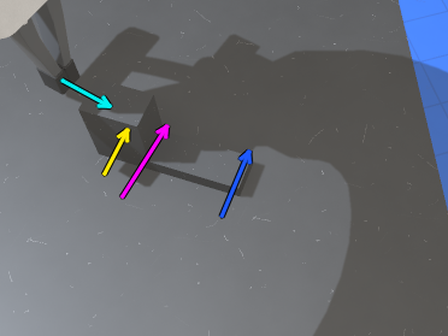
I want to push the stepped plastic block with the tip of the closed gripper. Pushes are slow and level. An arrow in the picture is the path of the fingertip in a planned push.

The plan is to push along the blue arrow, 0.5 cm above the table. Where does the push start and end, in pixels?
From [221, 216] to [248, 151]

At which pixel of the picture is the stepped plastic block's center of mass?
[144, 135]

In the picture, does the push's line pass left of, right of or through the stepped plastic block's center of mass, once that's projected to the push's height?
Right of it

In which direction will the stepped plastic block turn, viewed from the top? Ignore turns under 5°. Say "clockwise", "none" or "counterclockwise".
counterclockwise
